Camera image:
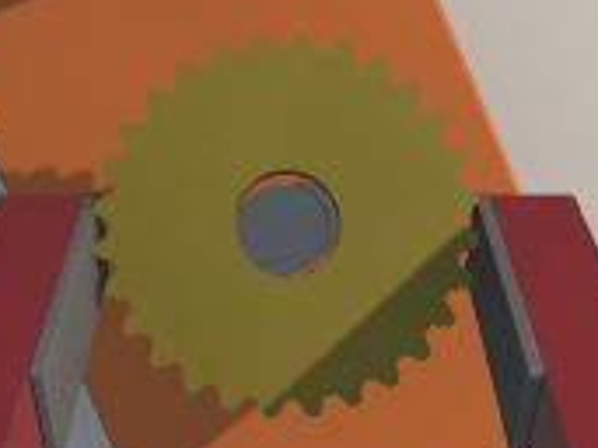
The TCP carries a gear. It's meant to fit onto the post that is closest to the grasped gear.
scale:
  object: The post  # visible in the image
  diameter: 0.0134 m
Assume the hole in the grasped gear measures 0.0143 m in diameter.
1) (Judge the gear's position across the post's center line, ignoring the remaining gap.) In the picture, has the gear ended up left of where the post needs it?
No
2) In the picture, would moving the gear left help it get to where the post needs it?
Yes
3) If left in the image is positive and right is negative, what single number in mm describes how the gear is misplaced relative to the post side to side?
-1.3 mm
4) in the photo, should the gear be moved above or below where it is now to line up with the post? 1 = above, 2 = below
2
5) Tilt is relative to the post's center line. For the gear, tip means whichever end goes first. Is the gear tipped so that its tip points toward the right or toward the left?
Its tip points toward the left.
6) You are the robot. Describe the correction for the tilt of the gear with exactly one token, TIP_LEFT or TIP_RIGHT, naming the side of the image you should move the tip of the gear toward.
TIP_RIGHT
